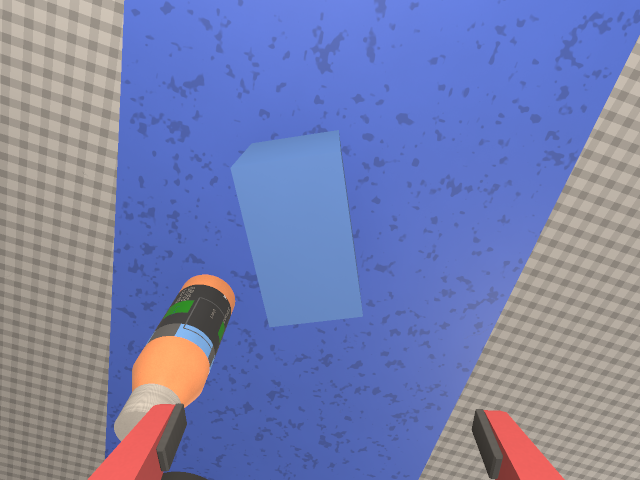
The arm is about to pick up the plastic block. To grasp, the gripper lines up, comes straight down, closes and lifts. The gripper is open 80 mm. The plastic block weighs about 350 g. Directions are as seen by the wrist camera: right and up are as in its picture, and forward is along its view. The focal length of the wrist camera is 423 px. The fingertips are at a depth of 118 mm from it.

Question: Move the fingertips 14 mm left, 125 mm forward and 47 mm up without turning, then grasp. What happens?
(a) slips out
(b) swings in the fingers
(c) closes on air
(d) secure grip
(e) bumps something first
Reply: d

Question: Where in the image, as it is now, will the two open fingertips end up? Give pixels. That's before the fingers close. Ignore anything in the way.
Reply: (231, 243) and (370, 245)

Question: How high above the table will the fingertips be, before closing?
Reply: 61 mm

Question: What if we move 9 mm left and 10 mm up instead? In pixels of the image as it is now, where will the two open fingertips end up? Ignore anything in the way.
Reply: (154, 377) and (440, 382)

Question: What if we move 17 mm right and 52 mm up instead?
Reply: (247, 227) and (535, 230)

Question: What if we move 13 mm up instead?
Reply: (184, 366) and (471, 371)

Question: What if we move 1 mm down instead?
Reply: (185, 415) and (472, 420)
